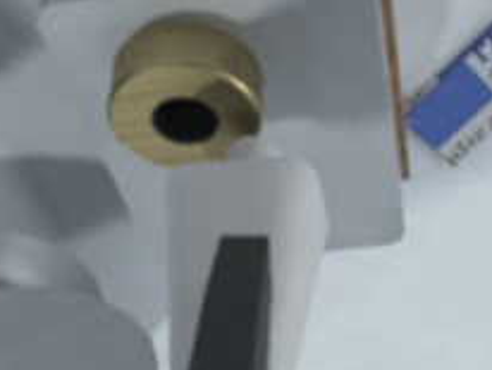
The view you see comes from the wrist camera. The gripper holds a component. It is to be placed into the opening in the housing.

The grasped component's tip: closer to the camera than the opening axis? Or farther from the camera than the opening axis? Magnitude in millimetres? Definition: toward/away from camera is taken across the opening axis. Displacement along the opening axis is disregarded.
Farther, 2.6 mm

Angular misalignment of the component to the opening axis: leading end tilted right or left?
Right

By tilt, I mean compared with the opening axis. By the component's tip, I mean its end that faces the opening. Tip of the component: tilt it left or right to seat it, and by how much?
Left by 3°
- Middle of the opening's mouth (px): (185,121)
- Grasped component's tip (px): (254,154)
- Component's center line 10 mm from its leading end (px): (248,208)
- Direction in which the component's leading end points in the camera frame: [0.03, -0.83, 0.56]
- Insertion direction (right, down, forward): [-0.02, -0.84, 0.54]
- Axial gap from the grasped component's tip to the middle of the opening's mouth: 2.6 mm
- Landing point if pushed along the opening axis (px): (255,140)
